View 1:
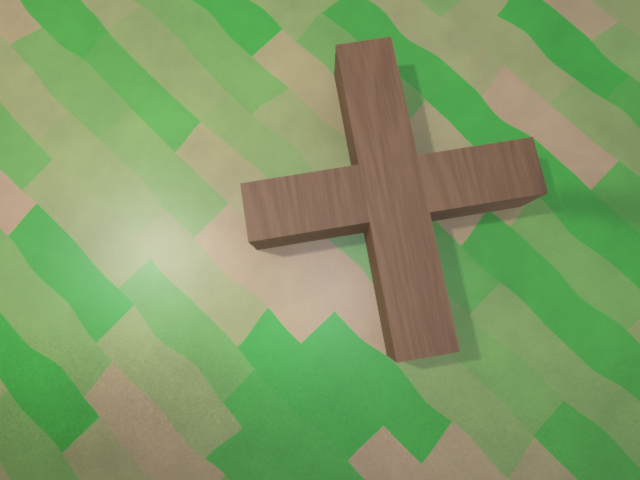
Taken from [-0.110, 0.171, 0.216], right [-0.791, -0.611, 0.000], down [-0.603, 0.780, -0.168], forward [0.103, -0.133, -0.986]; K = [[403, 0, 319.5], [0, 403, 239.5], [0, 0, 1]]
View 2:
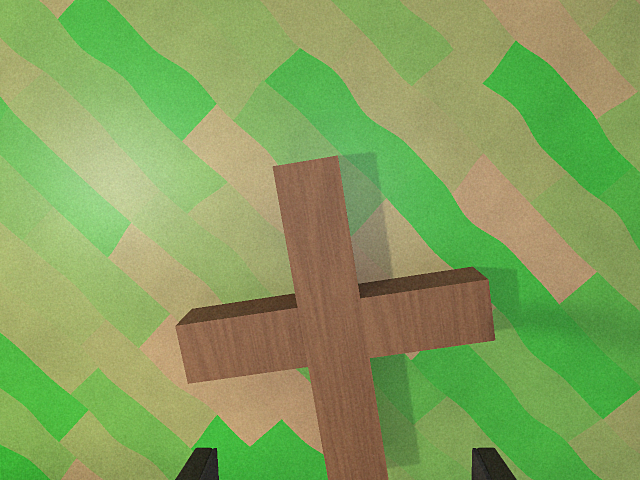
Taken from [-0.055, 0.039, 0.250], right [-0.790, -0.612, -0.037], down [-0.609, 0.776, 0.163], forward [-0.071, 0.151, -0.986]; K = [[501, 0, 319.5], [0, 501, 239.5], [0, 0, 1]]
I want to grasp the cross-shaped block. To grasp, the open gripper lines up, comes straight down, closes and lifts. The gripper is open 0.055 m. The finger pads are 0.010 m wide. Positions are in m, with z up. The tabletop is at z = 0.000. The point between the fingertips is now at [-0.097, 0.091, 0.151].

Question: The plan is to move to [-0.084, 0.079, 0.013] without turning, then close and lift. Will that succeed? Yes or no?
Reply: Yes
